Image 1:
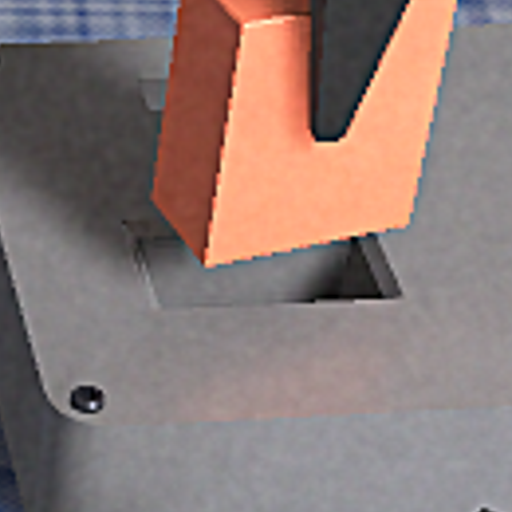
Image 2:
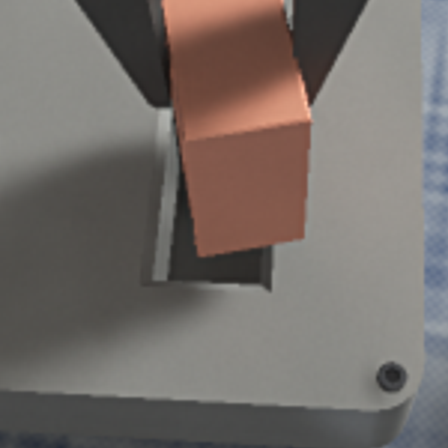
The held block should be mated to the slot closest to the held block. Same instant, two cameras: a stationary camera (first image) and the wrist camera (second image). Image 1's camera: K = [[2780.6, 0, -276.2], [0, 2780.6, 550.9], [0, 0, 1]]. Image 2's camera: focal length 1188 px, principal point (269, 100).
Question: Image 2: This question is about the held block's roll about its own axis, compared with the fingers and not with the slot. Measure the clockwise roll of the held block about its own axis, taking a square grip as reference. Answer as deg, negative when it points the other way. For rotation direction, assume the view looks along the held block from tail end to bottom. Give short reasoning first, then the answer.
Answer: Across its bottom, its midline runs from (184, 169) to (285, 153)
Square in the fingers, that would run from (183, 161) to (286, 161)
So it's rolled about 10° counterclockwise
Answer: -10
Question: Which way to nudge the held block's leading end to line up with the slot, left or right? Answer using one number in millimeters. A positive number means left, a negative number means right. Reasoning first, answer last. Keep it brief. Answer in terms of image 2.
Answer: Bottom at (234, 161), slot at (213, 189)
Gap along the axis ≈ 11.0 mm
Pushed straight in, it lands at (236, 190)
Its miss has a component of 22.6 px right
Scale that way ≈ 5.58 px/mm
Offset = 22.6 / 5.58 = 4.1 mm
Answer: 4.1
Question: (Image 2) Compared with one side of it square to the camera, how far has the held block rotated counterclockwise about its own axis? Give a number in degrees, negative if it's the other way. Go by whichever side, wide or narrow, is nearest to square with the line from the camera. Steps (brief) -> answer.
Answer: Across its bottom, its midline runs from (184, 169) to (285, 153)
Square to the camera, that would run from (183, 164) to (286, 158)
So it's rolled about 7° counterclockwise
Answer: 7
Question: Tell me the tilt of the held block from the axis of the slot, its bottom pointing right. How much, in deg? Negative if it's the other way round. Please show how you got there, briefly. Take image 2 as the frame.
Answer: Bottom at (234, 161)
30 mm back along its center line: (229, 68)
If it were straight, that would be at (229, 68)
The difference has a component of 0.0 px left
At about 6.69 px/mm, that's 0.0 / 6.69 = 0.0 mm
Its tail end leans asin(0.0 / 30) = 0° that way
Answer: 0
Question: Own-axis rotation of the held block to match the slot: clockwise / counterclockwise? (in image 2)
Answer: Clockwise
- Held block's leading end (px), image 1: (278, 214)
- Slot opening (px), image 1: (260, 258)
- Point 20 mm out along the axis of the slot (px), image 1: (280, 147)
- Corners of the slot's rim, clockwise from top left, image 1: (137, 227), (355, 217), (387, 290), (162, 301)
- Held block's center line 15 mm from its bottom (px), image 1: (293, 128)
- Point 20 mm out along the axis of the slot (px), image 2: (208, 135)
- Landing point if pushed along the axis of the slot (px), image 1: (267, 274)
